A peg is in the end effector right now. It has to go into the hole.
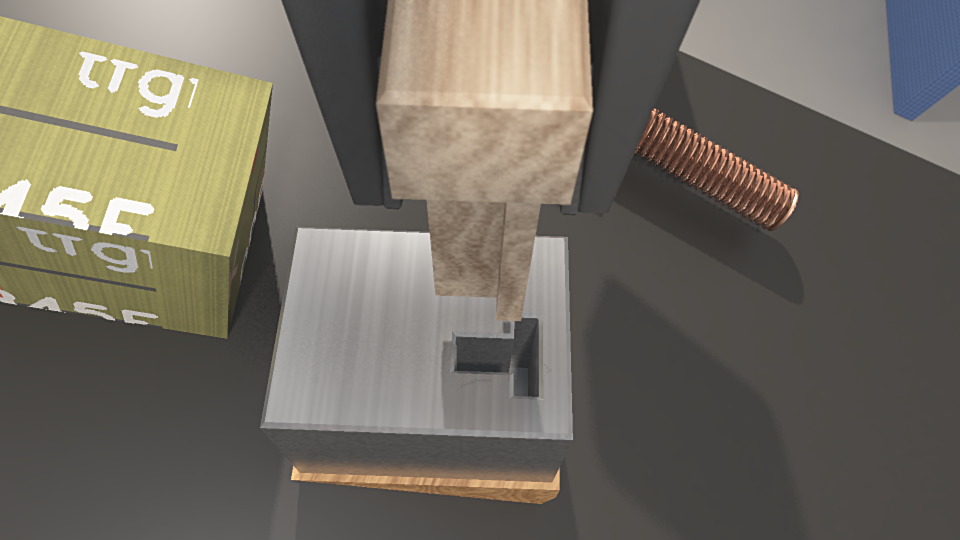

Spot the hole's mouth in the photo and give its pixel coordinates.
(497, 353)

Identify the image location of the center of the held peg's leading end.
(478, 280)

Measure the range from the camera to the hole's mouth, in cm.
14.5 cm

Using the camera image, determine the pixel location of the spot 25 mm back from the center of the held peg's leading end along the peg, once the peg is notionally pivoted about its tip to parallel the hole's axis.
(481, 209)

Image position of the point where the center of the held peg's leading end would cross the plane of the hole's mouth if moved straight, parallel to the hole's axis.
(478, 302)

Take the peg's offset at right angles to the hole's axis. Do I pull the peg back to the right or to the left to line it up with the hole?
right

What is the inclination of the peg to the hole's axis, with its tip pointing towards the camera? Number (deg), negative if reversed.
-1

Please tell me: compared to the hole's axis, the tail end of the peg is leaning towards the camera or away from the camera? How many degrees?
1° towards

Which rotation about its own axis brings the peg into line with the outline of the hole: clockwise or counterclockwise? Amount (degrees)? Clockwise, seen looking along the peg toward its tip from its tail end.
0°

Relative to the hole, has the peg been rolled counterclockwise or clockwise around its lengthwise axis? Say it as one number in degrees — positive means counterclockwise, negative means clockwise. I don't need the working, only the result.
0

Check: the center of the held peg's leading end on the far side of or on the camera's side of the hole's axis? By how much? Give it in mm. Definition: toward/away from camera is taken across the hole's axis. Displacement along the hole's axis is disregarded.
11 mm to the far side

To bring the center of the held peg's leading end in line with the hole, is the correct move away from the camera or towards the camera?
Towards
